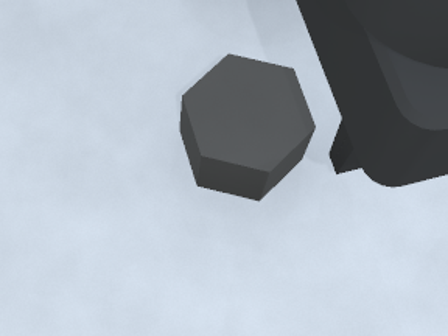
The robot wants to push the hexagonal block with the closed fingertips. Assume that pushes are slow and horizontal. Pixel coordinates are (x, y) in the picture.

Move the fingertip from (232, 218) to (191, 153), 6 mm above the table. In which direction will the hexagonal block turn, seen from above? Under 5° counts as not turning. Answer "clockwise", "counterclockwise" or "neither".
clockwise
